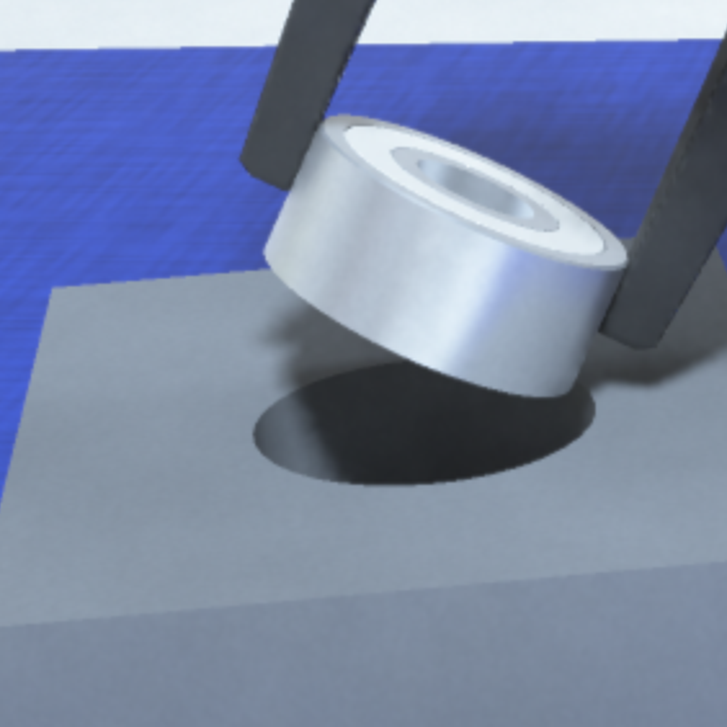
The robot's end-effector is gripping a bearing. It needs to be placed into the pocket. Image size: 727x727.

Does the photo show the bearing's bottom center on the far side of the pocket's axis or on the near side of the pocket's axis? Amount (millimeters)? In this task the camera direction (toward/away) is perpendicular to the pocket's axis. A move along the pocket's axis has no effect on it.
2.9 mm to the far side
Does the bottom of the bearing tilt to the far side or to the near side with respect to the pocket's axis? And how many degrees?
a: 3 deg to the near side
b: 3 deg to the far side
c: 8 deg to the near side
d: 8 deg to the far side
a
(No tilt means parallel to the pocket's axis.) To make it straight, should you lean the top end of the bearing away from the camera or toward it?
toward
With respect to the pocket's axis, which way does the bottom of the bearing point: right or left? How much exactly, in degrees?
28 deg left
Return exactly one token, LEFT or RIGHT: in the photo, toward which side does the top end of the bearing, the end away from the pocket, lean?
RIGHT
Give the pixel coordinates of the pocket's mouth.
(424, 418)
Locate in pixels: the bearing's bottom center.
(418, 315)
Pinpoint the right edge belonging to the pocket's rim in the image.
(595, 404)
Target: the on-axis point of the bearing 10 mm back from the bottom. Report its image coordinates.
(460, 223)
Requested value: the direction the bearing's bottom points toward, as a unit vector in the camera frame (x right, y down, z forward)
[-0.40, 0.91, 0.10]
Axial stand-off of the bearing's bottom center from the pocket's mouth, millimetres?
9.5 mm
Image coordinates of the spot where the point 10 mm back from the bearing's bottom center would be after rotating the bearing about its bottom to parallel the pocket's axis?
(410, 216)
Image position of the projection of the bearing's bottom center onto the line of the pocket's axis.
(417, 325)
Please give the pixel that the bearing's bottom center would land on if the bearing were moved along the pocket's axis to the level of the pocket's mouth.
(426, 407)
